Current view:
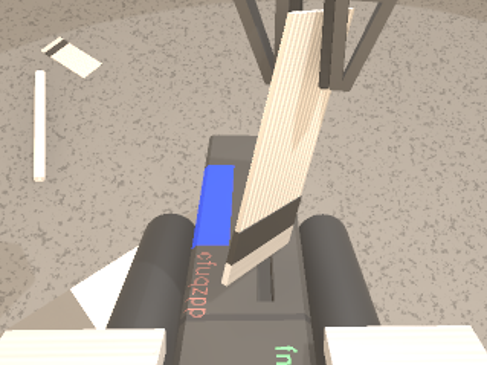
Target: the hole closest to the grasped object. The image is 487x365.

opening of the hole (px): (264, 263)
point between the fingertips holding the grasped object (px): (308, 83)
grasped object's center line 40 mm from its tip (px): (317, 35)
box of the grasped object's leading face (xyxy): [221, 240, 288, 286]
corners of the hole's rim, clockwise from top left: (257, 232), (270, 232), (273, 300), (258, 300)
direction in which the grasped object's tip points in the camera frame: [-0.25, 0.89, 0.39]
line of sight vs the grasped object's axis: 55°
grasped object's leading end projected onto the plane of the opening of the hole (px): (256, 277)
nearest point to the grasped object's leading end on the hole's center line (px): (265, 247)
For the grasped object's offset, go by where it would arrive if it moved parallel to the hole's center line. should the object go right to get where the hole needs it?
yes
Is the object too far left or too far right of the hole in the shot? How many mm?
Left, 1.3 mm
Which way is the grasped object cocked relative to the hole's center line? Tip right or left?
left
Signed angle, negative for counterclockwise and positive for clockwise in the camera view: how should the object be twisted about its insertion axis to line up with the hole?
-36°
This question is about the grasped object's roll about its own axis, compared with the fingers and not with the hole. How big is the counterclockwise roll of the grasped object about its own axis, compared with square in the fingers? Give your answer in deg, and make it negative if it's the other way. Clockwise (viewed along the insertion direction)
-25
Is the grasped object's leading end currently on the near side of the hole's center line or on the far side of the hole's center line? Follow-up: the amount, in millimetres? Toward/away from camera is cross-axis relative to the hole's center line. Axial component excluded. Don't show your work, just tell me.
near side, 4.2 mm
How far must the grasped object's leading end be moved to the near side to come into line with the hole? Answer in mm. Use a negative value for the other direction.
-4.2
